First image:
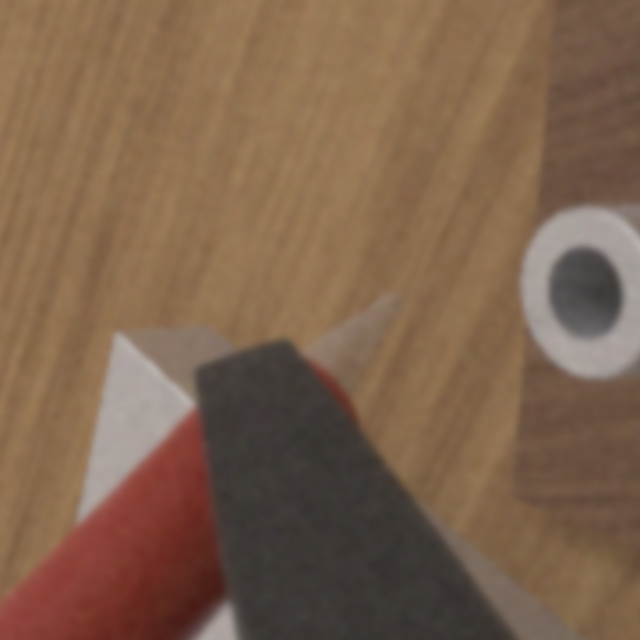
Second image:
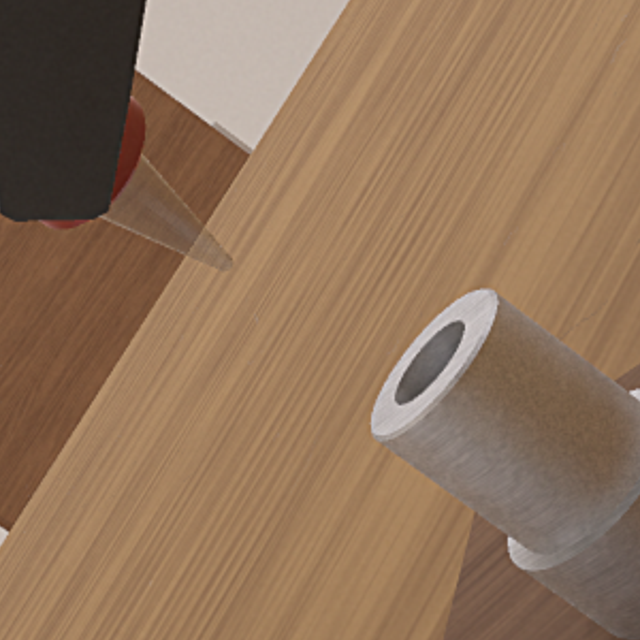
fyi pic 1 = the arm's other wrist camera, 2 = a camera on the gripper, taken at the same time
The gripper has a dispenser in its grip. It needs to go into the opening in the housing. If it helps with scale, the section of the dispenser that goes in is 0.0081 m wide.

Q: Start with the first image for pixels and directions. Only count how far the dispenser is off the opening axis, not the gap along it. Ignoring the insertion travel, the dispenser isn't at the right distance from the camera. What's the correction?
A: Bring it closer to the camera.
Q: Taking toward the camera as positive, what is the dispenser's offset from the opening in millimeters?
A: -4.6 mm
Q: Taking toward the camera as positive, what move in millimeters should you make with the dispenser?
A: 4.6 mm
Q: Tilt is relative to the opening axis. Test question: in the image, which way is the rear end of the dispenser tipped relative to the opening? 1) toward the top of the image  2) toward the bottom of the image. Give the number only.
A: 2
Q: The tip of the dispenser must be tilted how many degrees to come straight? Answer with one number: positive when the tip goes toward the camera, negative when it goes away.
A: +15°
